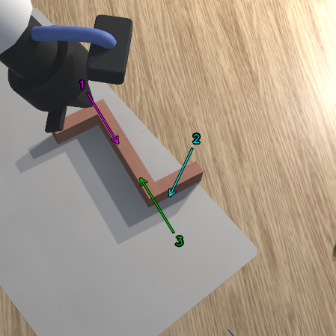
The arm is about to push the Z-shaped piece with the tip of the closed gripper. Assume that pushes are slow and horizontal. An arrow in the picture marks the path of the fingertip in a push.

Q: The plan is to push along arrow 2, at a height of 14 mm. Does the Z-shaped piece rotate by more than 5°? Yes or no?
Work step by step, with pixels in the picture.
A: The push goes from (192, 148) to (169, 195).
In the picture, it goes mostly down.
The center of mass is at (125, 152).
The push's line passes right of the center of mass.
Pushing down, right of the center of mass, turns it clockwise.
Answer: Yes
